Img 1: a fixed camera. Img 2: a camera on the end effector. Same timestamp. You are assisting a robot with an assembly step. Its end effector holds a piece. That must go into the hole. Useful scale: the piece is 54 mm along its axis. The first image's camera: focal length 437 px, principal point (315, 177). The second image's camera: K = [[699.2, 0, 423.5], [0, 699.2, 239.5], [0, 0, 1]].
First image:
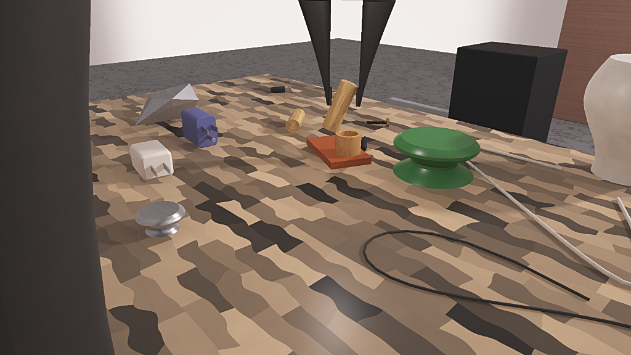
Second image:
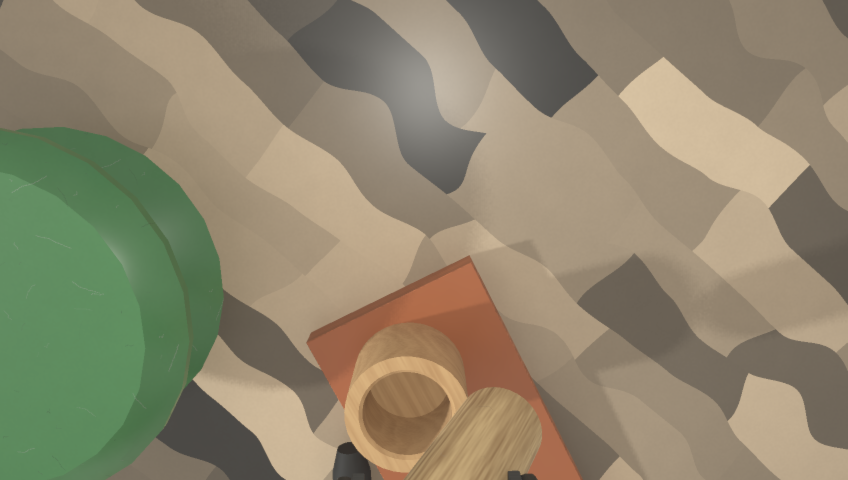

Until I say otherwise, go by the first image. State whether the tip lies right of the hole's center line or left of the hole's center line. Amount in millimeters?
left, 20.8 mm
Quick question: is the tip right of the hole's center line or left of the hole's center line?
left
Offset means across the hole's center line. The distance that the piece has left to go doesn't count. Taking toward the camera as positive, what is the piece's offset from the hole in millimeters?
-1.8 mm
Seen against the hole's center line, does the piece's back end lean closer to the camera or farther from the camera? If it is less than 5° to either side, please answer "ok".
ok
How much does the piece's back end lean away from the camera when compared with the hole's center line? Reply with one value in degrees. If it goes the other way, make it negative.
-0.8
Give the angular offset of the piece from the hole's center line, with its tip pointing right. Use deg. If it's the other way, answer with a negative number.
-21.7
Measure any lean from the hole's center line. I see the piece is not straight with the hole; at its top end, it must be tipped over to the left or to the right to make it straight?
It must be tipped to the left.
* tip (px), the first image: (330, 128)
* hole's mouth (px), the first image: (348, 133)
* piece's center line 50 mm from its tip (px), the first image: (348, 87)
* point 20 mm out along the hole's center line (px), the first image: (349, 115)
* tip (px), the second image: (499, 427)
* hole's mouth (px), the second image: (407, 415)
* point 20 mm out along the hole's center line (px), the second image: (404, 460)
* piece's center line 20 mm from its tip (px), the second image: (471, 472)
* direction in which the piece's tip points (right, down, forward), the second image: [0.38, -0.21, 0.90]
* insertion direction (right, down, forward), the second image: [0.01, -0.21, 0.98]
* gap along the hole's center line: 5.0 mm
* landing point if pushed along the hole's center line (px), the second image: (497, 417)
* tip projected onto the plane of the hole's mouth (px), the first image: (329, 132)
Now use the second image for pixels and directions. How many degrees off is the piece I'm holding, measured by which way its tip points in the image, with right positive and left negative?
21.7°
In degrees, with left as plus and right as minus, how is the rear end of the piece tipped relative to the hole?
+21.7°
